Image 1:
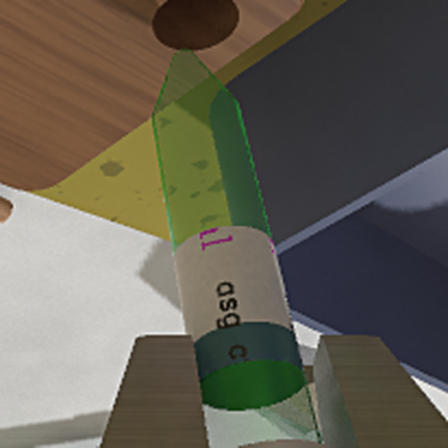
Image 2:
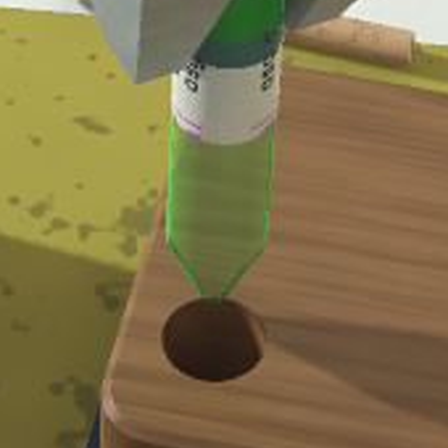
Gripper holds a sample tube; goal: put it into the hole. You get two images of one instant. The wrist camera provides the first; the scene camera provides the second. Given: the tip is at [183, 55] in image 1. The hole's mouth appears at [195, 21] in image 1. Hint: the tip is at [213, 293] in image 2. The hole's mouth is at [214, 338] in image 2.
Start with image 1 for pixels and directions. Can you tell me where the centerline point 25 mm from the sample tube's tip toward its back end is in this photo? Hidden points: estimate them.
[214, 207]

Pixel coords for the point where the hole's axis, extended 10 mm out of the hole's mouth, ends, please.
[207, 75]

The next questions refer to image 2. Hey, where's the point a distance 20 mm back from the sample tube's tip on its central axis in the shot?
[220, 175]

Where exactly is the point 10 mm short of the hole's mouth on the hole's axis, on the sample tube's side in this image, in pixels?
[217, 281]

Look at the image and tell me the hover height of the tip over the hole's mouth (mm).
3.0

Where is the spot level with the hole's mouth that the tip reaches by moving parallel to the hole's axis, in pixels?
[212, 310]

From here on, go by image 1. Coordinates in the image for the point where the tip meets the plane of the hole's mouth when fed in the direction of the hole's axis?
[180, 40]

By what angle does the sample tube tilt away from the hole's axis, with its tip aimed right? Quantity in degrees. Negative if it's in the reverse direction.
0.0

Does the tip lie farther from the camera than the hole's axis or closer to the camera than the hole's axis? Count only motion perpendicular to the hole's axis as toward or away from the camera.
Farther

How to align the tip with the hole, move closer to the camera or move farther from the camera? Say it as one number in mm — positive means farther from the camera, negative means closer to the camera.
-3.2

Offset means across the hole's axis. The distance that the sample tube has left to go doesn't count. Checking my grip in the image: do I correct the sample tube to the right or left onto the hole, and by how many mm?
Right, 2.7 mm

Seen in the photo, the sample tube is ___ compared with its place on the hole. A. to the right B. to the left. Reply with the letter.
B

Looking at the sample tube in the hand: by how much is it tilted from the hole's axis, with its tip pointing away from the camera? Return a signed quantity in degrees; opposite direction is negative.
0.0
